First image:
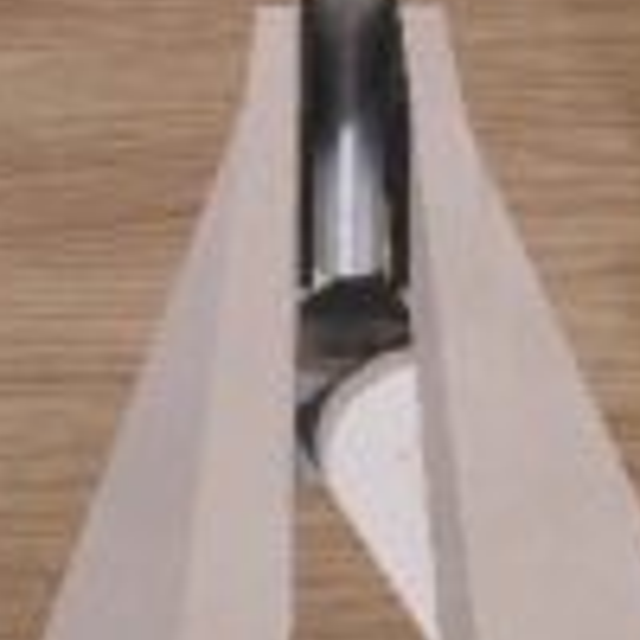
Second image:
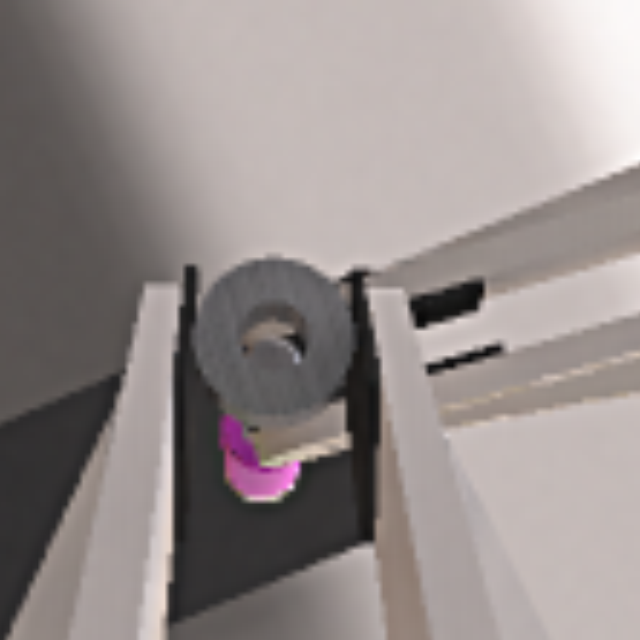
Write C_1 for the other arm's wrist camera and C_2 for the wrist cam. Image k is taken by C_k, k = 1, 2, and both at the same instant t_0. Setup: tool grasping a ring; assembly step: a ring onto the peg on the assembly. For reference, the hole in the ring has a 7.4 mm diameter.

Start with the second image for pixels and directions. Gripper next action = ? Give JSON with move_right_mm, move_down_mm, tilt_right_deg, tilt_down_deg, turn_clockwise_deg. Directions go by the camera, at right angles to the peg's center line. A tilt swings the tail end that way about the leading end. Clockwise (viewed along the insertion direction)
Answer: {"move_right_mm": 0.0, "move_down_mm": 0.0, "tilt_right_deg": 0, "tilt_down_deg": 0, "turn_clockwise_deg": 0}
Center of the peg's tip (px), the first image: (348, 267)
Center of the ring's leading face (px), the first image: (347, 345)
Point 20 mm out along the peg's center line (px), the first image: (347, 451)
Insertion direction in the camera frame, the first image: [0.00, -0.97, -0.23]
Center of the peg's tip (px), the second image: (271, 366)
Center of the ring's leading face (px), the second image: (272, 354)
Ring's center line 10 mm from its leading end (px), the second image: (273, 338)
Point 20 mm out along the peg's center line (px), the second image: (274, 335)
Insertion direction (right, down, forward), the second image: [0.00, 0.20, 0.98]
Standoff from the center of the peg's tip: 8.3 mm
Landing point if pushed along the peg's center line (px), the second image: (271, 366)
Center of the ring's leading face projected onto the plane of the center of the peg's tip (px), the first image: (347, 267)
